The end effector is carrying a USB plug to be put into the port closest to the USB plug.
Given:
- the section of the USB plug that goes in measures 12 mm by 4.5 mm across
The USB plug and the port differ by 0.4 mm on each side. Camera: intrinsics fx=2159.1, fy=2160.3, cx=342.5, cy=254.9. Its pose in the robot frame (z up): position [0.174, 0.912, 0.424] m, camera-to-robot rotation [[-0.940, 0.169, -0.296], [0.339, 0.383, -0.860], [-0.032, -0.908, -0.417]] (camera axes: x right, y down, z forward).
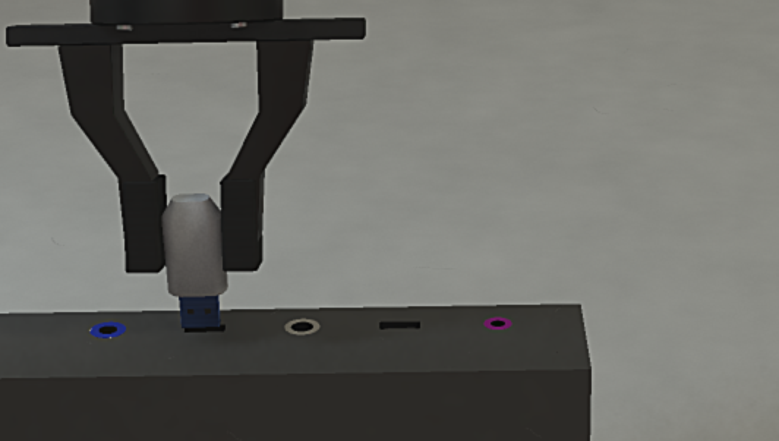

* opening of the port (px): [204, 328]
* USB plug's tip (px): [201, 324]
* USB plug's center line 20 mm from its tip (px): [196, 266]
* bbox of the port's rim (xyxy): [183, 324, 225, 332]
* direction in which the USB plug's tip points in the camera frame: [0.05, 0.91, 0.42]
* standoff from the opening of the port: 1.1 mm
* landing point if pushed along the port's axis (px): [201, 327]
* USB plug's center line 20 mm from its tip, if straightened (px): [197, 266]
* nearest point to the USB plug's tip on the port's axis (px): [204, 325]
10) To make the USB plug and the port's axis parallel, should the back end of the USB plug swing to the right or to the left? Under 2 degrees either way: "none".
none
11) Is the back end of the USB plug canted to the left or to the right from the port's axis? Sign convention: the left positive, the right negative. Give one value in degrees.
1
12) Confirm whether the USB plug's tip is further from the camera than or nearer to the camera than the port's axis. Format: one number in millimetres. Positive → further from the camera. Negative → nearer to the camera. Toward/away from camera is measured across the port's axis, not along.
0.5
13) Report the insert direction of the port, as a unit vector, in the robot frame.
[0.00, 0.00, -1.00]
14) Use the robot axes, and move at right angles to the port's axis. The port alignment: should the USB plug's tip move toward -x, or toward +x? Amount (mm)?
0.9 mm -x
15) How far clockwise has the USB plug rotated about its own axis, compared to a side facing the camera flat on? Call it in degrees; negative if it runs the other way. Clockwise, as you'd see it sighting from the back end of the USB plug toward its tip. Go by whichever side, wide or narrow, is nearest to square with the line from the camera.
7
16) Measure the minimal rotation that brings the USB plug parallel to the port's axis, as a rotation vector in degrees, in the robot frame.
[0, -1, 0]
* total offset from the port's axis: 1.2 mm
